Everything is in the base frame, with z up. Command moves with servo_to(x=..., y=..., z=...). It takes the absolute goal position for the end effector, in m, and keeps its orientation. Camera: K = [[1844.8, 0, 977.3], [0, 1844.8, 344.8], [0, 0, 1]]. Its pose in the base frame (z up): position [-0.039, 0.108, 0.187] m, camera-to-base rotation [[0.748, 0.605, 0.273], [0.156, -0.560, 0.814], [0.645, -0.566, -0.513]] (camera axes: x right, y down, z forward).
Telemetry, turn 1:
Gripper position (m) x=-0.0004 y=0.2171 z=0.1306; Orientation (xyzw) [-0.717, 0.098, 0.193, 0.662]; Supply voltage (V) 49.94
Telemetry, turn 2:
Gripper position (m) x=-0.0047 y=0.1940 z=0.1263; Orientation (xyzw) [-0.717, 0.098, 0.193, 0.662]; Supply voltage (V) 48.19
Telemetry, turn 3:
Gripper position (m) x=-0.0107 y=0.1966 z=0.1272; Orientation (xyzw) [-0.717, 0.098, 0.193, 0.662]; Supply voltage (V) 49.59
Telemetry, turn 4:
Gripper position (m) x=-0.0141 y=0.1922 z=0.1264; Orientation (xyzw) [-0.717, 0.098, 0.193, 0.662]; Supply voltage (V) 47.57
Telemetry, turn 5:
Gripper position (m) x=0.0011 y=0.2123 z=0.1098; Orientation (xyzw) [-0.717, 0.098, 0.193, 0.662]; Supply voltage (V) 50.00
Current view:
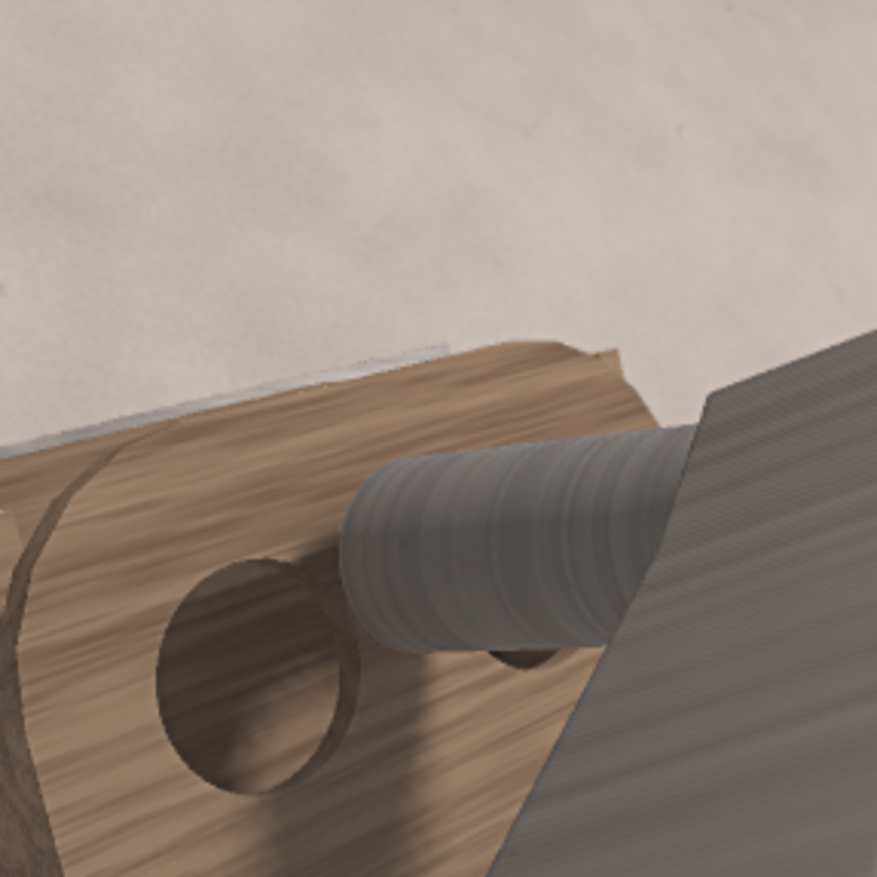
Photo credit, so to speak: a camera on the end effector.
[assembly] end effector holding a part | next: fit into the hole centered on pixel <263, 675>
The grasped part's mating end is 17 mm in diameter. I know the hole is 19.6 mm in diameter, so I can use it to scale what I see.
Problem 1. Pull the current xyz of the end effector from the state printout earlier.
x=0.0011 y=0.2123 z=0.1098
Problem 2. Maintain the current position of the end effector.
servo_to(x=0.0011, y=0.2123, z=0.1098)
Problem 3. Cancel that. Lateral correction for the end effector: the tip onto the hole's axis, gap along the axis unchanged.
servo_to(x=-0.0003, y=0.1988, z=0.1070)
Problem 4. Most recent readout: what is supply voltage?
50.00 V
